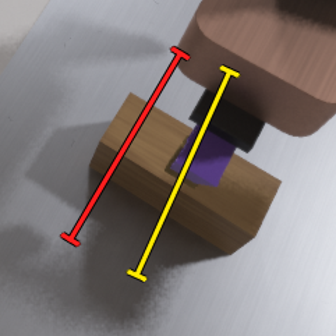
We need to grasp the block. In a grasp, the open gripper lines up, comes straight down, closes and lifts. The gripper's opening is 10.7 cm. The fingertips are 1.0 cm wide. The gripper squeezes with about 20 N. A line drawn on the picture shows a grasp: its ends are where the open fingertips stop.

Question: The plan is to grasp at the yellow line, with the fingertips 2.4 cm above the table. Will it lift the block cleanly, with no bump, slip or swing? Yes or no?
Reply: Yes
